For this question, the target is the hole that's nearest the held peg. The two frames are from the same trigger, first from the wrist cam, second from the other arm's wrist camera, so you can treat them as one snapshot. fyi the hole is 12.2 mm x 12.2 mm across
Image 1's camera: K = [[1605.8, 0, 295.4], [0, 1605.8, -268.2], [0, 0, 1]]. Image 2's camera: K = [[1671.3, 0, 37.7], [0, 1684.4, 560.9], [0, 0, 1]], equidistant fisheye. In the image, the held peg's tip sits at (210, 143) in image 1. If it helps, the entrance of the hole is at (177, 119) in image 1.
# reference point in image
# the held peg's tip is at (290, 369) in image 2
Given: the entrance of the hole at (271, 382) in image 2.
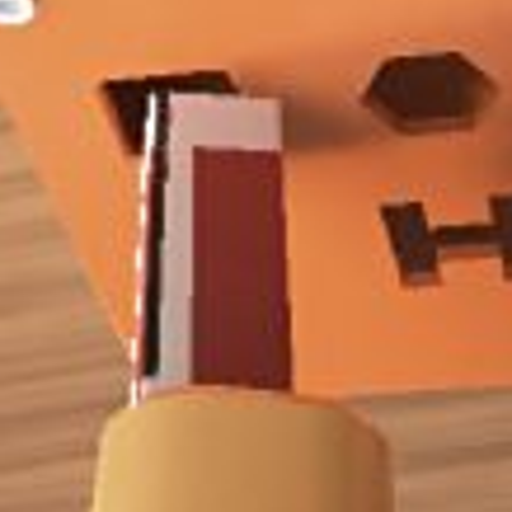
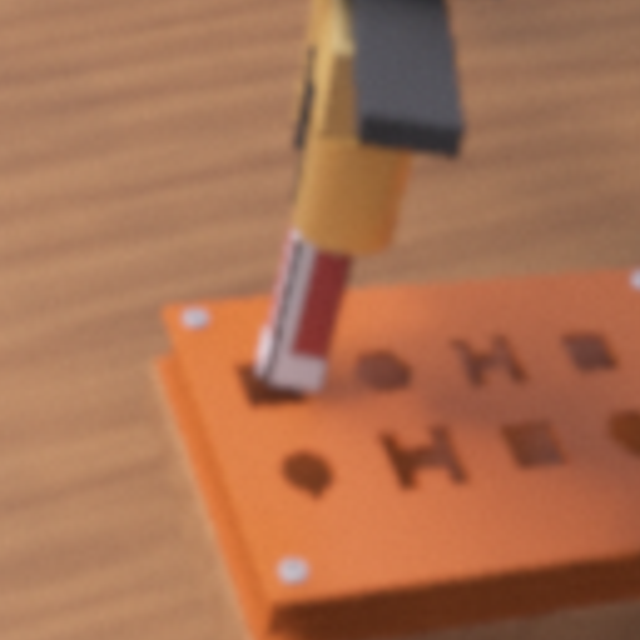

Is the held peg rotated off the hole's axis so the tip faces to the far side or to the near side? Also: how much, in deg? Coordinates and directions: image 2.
Near side, 11°
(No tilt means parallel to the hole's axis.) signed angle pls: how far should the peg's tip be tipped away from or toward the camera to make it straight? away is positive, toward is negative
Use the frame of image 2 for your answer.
+11°
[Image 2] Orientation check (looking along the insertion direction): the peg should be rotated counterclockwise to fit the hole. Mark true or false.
True
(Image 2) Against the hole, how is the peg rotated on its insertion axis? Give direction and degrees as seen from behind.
Clockwise 18°
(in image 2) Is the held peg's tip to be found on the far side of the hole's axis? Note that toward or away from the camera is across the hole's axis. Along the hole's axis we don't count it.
Yes
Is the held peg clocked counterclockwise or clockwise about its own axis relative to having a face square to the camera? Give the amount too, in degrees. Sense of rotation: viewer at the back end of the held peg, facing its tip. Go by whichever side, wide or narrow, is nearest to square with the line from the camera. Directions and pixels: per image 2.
Hard to tell from this view: probably between 4° clockwise and 24° counterclockwise. A closer look or another angle would help.
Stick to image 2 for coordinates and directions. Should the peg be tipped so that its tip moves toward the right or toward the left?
Its tip should move toward the right.
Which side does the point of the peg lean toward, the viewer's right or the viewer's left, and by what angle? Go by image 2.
The viewer's left, 2°
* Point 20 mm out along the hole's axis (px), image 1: (155, 313)
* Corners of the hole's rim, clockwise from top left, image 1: (97, 84), (226, 72), (254, 152), (131, 163)
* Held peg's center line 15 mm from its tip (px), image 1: (210, 270)
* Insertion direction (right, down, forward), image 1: [0.04, -0.64, 0.77]
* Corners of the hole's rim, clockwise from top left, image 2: (233, 364), (291, 358), (310, 401), (251, 407)
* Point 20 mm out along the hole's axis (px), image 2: (287, 306)
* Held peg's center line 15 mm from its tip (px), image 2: (306, 303)
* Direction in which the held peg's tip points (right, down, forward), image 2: [-0.13, 0.76, 0.63]
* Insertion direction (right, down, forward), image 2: [-0.05, 0.64, 0.77]
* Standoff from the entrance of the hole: 3.2 mm
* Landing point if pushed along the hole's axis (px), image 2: (288, 380)
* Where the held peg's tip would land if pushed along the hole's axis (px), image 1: (213, 115)
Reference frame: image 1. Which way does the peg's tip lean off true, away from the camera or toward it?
Away
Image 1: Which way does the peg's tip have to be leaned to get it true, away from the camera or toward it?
Toward
